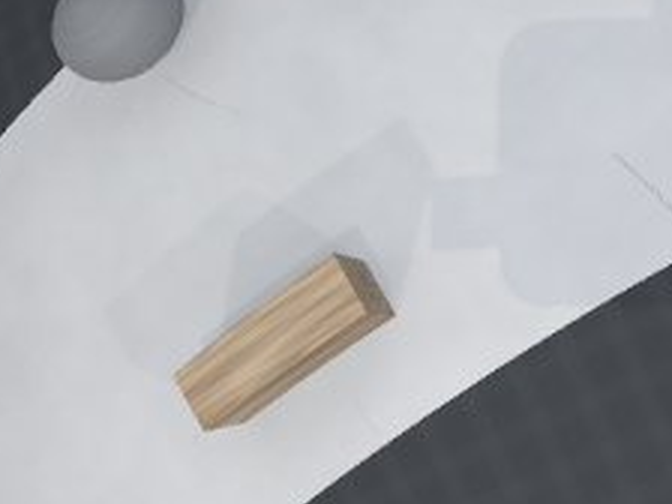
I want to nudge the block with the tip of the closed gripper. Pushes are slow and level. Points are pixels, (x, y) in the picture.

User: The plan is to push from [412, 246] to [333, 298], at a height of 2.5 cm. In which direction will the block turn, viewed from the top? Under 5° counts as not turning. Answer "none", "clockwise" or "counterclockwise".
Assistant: none

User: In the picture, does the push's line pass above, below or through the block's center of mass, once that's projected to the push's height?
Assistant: Through it

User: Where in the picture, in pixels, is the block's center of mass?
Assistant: [283, 343]
